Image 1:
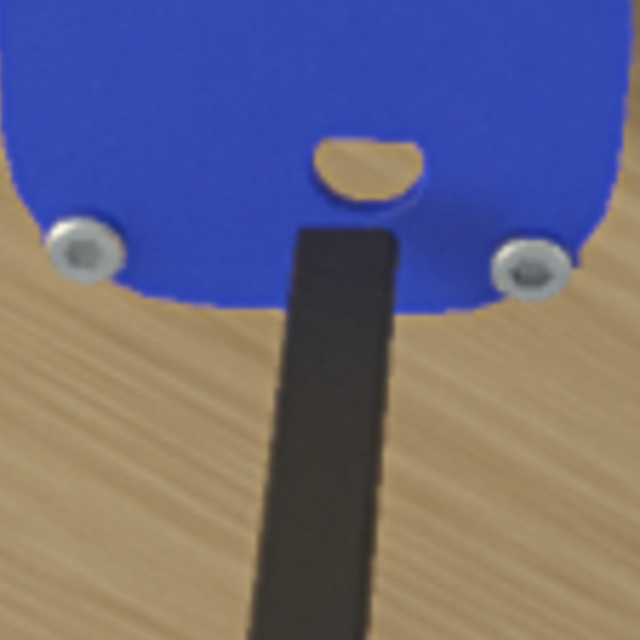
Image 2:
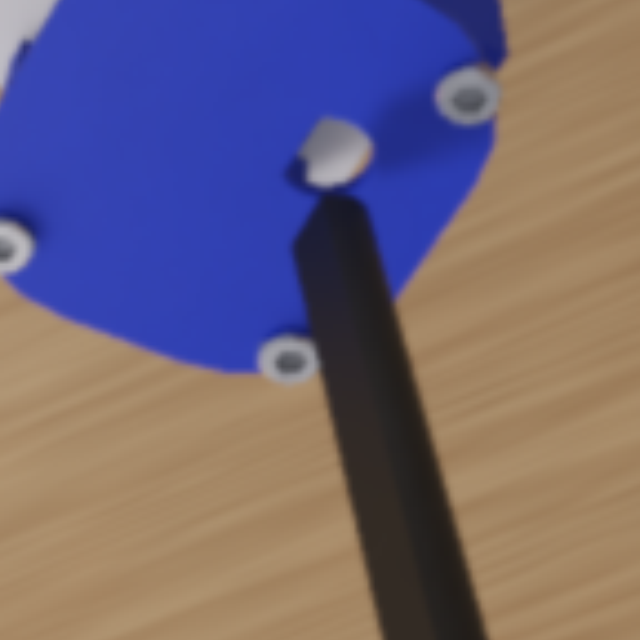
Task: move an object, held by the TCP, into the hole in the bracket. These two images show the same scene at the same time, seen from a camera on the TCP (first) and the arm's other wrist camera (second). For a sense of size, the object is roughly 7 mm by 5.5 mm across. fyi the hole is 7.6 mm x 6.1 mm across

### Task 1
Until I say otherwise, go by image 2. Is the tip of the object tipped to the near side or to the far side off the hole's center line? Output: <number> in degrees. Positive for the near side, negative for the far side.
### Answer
7
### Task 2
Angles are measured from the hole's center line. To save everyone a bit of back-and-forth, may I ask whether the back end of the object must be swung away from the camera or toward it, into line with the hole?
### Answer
Toward
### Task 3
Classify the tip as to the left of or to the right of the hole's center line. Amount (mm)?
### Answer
left, 0.1 mm
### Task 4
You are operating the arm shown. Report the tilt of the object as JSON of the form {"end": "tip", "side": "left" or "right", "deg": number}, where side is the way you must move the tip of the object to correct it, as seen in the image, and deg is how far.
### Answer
{"end": "tip", "side": "right", "deg": 10}
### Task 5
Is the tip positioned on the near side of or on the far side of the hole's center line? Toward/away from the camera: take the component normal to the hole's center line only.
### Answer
far side
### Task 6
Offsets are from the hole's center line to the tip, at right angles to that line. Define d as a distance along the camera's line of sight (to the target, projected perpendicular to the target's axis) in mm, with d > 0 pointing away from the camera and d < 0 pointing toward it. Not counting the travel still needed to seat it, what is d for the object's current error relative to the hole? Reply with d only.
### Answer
1.2
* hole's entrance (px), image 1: (368, 171)
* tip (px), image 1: (347, 242)
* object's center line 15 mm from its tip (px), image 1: (328, 428)
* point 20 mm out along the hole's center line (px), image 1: (355, 364)
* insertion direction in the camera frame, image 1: [0.04, -0.55, 0.84]
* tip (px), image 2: (327, 222)
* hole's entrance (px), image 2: (327, 158)
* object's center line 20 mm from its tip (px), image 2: (374, 407)
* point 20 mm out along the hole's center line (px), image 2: (328, 310)
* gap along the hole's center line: 7.3 mm
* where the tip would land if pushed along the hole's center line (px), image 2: (326, 170)
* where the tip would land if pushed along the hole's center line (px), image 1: (352, 177)
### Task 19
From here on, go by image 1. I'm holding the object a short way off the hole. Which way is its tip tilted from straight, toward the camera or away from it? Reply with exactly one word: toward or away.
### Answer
toward
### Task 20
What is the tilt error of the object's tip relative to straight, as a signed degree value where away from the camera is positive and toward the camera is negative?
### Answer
-12°
